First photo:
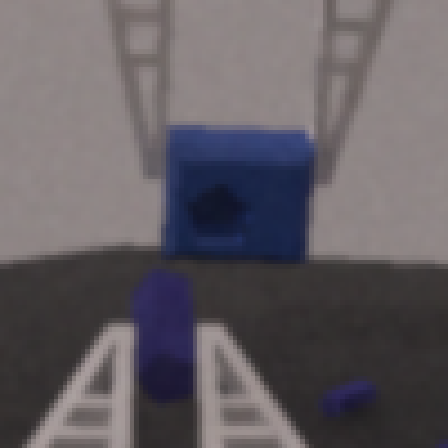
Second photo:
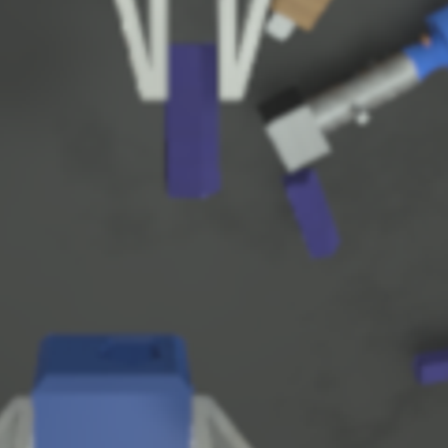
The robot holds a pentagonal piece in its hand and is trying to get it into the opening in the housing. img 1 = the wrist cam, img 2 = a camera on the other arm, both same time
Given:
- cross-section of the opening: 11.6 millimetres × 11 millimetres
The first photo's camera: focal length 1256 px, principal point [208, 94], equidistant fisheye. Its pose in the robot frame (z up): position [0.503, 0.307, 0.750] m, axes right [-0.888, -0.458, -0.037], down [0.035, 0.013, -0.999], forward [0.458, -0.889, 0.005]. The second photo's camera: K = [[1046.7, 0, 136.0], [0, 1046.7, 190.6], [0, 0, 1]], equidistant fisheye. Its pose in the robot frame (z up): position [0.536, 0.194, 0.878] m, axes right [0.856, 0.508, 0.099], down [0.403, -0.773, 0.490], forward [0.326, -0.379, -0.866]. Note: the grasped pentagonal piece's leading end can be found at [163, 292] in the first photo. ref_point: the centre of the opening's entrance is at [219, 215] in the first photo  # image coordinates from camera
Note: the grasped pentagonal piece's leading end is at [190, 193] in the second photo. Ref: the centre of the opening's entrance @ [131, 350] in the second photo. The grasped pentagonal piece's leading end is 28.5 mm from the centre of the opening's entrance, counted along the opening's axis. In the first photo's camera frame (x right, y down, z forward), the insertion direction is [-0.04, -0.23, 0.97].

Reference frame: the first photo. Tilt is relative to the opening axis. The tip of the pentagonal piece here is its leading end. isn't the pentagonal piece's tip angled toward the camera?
yes

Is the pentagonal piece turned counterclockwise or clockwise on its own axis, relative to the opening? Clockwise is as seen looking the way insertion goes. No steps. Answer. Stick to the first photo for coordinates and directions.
Counterclockwise

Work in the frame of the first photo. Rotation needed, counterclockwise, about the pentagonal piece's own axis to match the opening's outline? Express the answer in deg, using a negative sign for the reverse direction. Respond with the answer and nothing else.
-20

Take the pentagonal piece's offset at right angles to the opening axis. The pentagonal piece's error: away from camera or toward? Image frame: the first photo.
Away from the camera.

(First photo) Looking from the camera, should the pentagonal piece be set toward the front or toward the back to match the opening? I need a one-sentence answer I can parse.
It should be set toward the front.

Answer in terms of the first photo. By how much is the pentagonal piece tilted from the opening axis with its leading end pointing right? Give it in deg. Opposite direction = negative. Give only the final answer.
-1

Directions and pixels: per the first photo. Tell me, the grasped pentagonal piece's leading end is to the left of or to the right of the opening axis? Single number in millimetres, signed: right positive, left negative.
-10.8
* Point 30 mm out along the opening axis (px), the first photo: [228, 274]
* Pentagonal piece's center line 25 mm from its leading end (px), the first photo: [168, 374]
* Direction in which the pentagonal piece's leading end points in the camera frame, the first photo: [-0.06, -0.34, 0.94]
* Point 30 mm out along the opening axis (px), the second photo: [132, 191]
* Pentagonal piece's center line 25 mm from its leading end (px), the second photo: [187, 51]
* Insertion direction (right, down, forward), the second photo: [-0.01, 0.96, 0.27]
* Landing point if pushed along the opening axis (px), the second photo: [187, 340]
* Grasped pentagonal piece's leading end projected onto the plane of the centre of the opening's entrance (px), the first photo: [162, 235]

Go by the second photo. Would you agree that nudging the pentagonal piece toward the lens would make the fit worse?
No
